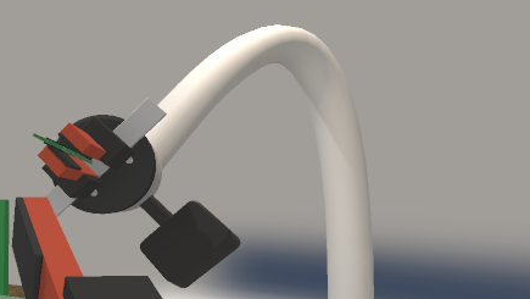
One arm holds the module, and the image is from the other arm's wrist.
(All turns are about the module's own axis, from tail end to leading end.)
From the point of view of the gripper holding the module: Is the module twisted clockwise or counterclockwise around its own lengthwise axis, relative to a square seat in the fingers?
Clockwise
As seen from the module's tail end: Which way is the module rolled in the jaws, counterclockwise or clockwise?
Clockwise
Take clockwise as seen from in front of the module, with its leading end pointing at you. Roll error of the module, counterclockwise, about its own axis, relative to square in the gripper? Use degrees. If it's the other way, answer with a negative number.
19
